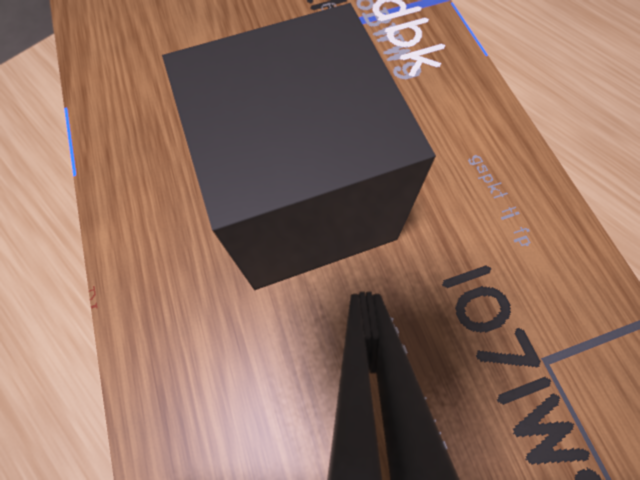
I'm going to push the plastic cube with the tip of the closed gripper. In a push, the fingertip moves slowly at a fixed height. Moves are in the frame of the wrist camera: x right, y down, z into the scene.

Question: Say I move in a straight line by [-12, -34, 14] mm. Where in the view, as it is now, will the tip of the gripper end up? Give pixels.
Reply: [318, 185]

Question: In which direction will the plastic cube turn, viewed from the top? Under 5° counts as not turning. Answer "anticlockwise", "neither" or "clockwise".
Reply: neither
